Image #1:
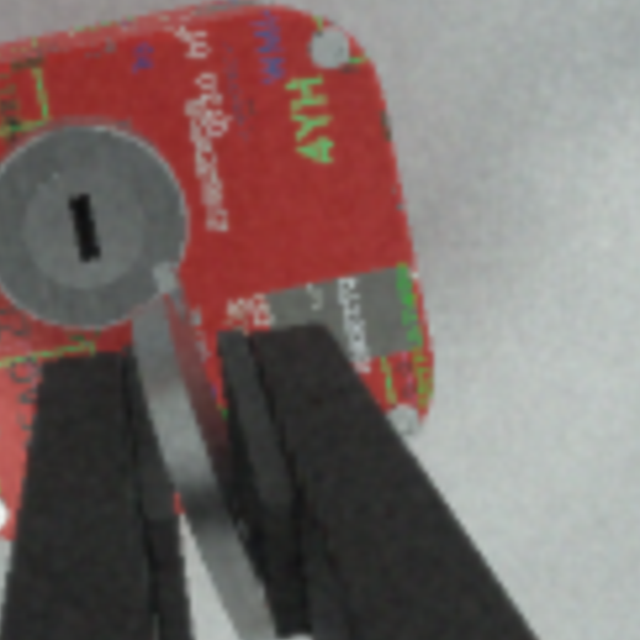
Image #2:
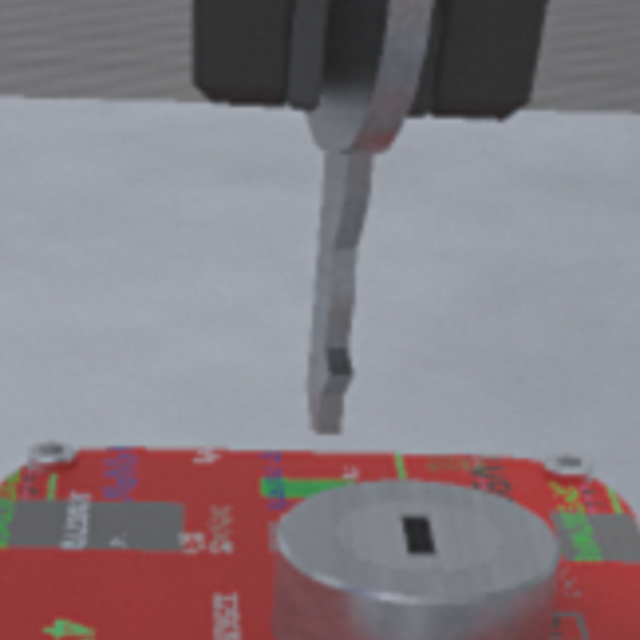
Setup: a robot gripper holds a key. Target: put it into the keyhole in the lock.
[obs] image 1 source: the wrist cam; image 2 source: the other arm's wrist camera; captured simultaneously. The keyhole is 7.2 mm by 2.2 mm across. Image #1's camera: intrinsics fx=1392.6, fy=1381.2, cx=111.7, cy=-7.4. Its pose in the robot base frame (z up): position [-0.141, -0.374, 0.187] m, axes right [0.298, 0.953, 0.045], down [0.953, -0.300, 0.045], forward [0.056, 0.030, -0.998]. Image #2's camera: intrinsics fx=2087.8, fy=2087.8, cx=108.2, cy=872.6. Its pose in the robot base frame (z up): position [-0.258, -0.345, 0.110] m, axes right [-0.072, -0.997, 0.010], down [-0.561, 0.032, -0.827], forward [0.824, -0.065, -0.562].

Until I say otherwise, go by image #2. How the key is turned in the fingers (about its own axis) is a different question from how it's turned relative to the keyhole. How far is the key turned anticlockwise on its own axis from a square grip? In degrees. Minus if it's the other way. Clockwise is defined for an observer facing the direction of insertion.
14
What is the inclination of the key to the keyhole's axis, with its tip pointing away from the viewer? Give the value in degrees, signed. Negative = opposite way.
-13
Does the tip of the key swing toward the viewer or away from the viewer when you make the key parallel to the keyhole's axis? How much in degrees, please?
Away, 13 degrees
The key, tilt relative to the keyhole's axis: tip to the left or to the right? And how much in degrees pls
0 degrees
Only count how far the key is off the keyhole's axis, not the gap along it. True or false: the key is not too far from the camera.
False
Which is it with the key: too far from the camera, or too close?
Too far from the camera, 4 mm.
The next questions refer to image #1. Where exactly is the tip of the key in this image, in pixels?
(166, 269)
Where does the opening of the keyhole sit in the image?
(84, 228)
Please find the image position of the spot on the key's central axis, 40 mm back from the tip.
(218, 516)
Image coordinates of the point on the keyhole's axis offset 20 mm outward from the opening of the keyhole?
(90, 274)
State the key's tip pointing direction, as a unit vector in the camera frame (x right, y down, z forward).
[-0.06, -0.27, 0.96]
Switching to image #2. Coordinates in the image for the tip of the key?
(325, 431)
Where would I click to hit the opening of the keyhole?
(418, 535)
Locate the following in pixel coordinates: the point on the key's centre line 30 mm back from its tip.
(360, 18)
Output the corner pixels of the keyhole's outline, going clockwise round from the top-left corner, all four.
(400, 516), (428, 516), (436, 556), (408, 555)
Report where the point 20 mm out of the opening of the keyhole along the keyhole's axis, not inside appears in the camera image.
(444, 283)
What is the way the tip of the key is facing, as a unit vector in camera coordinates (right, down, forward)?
[-0.05, 0.93, 0.36]
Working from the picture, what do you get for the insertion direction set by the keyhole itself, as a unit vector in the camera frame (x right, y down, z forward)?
[-0.01, 0.83, 0.56]
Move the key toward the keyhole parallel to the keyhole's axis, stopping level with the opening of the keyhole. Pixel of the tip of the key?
(320, 509)
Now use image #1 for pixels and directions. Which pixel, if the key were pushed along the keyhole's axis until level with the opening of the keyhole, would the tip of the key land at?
(161, 254)
